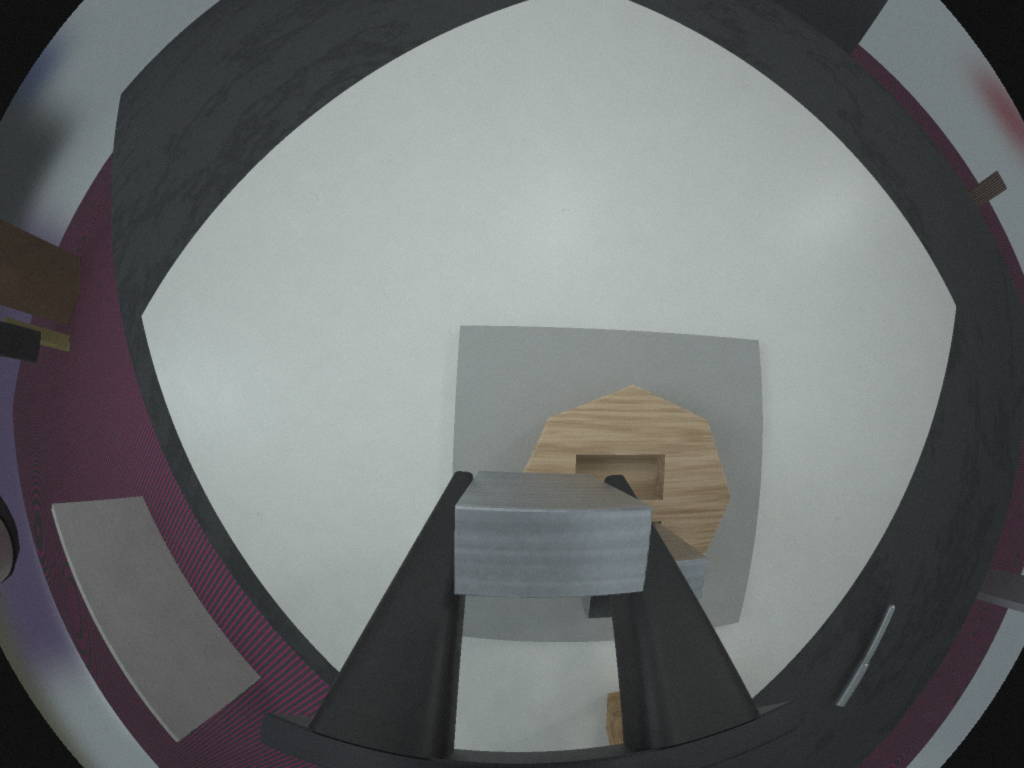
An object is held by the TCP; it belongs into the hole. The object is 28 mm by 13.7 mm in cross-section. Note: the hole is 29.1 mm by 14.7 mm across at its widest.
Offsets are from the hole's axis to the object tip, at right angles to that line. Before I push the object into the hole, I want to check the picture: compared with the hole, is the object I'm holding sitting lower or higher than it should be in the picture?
lower
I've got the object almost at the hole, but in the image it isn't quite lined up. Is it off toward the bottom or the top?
bottom
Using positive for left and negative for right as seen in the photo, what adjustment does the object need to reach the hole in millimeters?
-27.5 mm
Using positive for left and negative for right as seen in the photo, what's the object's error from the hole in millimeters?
+27.5 mm
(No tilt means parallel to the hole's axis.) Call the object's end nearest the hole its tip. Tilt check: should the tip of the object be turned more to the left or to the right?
right
